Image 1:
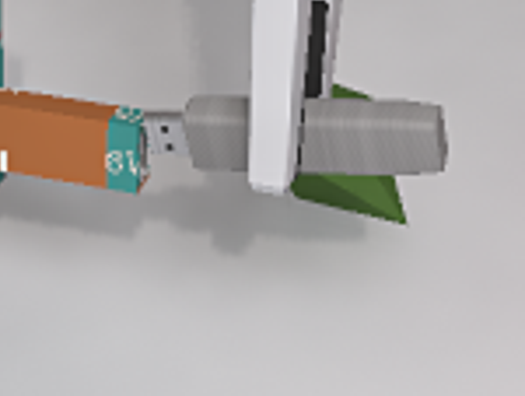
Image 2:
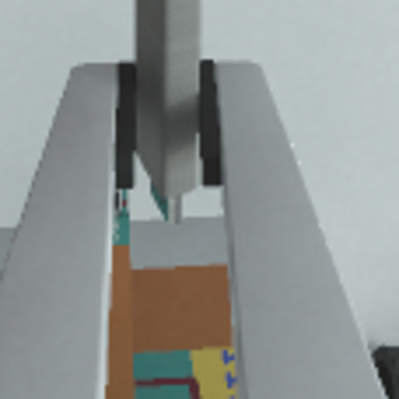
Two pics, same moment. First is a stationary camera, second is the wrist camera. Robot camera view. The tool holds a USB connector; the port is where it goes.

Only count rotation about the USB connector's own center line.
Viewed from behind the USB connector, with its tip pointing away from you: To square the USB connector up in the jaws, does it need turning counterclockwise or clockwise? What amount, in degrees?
clockwise, 22°

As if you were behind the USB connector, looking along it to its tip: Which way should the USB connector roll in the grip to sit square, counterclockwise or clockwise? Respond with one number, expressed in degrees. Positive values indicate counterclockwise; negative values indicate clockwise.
-22

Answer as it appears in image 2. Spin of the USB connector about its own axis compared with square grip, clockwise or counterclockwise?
counterclockwise
